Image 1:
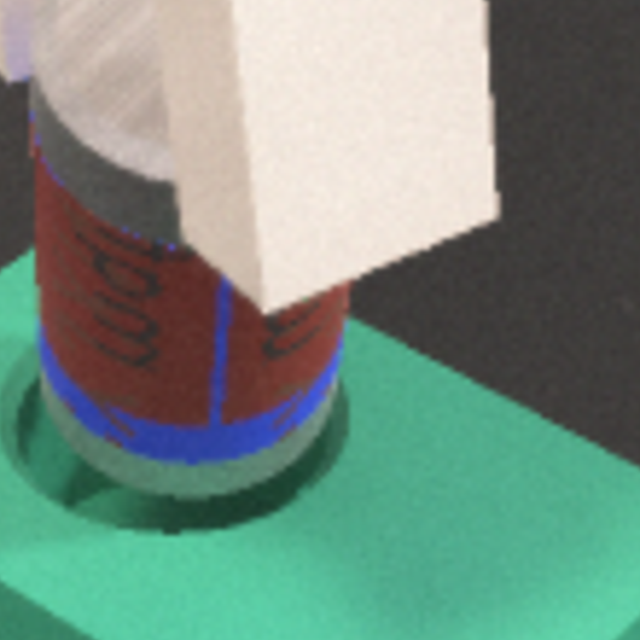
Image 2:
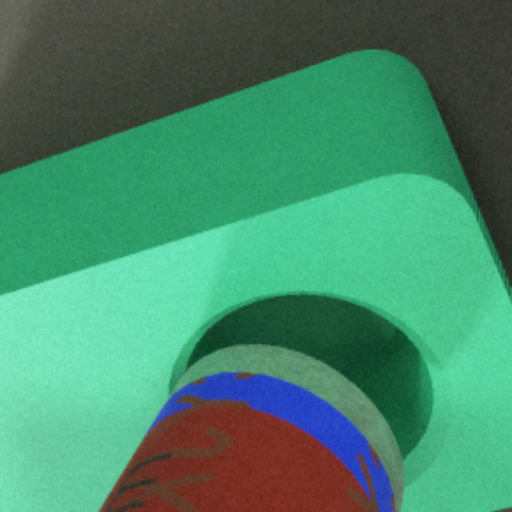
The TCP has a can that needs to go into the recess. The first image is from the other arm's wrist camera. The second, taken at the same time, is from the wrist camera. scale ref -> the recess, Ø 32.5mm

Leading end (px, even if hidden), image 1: (187, 375)
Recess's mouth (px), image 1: (172, 410)
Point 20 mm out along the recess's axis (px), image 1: (173, 258)
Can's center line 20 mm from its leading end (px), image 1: (193, 267)
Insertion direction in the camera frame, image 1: [-0.01, 0.80, 0.60]
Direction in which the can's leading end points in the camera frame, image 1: [-0.03, 0.57, 0.82]
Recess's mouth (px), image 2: (307, 405)
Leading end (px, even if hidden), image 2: (284, 444)
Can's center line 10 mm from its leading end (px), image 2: (263, 492)
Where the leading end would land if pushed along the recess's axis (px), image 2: (281, 403)
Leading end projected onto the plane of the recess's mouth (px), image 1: (187, 429)
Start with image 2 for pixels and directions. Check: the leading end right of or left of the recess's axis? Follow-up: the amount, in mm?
Left, 3 mm
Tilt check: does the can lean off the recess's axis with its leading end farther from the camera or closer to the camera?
Farther
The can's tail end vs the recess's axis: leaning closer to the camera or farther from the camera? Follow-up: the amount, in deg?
Closer, 9 degrees
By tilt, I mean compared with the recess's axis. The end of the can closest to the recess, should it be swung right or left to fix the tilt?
It should be swung left.
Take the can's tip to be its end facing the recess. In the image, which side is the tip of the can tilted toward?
Right
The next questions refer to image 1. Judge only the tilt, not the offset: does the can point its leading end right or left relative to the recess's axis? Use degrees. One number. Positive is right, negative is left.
-1
